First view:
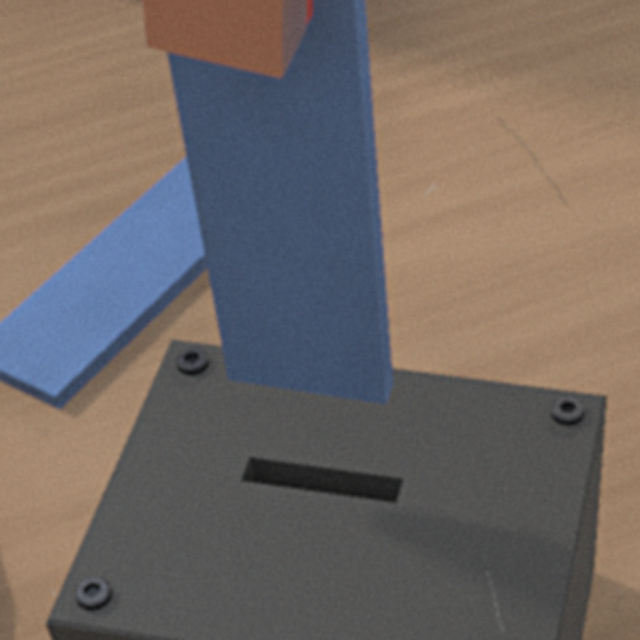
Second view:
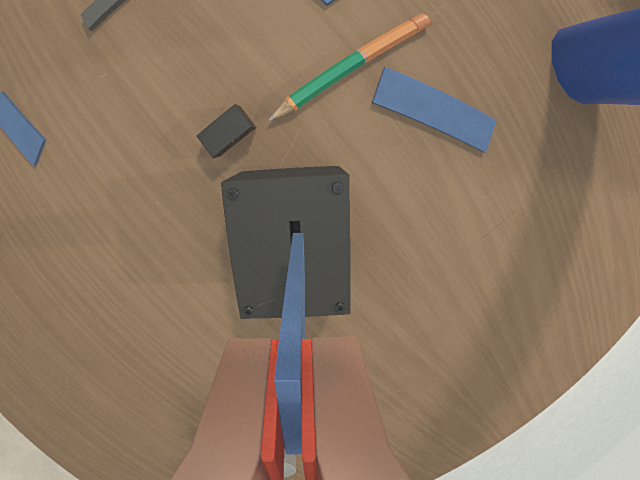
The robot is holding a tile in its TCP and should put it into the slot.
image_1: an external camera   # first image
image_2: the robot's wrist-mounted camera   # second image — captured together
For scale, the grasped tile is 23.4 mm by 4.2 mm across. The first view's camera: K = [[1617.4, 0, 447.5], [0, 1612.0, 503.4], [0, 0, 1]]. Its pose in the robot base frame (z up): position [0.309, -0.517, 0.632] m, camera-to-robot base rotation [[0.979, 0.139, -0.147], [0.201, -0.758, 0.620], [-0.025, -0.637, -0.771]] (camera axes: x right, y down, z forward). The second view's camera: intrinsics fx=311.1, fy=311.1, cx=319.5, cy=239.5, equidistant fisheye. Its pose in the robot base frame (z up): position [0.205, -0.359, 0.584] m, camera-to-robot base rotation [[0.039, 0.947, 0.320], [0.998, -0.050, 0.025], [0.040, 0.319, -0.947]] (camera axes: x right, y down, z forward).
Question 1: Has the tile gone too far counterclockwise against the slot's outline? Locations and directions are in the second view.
No
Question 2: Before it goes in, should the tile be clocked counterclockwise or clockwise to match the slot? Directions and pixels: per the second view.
counterclockwise
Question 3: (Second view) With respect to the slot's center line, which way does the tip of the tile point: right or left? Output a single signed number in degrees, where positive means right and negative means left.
0
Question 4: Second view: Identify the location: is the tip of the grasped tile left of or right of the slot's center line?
Right
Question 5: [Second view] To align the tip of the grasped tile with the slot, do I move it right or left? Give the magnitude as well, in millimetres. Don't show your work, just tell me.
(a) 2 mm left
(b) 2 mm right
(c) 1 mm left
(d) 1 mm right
a
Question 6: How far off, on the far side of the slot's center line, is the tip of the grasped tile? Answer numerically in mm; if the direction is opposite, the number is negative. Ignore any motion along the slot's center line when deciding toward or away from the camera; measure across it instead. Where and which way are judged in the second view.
-1
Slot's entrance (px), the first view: x=322, y=479
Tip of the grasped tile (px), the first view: x=310, y=382
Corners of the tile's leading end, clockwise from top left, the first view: x=237, y=360, x=393, y=384, x=386, y=405, x=228, y=381
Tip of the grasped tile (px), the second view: x=299, y=260
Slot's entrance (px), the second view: x=296, y=245
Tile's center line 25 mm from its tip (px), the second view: x=297, y=288
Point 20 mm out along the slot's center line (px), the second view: x=294, y=262
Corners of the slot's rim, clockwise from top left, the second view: x=289, y=221, x=300, y=220, x=303, y=269, x=292, y=269
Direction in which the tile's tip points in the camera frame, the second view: [-0.04, -0.32, 0.95]
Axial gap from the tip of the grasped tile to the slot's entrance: 19 mm
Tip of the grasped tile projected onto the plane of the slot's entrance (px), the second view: x=300, y=244
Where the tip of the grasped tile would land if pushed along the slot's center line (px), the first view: x=322, y=469
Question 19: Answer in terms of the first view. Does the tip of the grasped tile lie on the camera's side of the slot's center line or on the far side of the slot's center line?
Far side
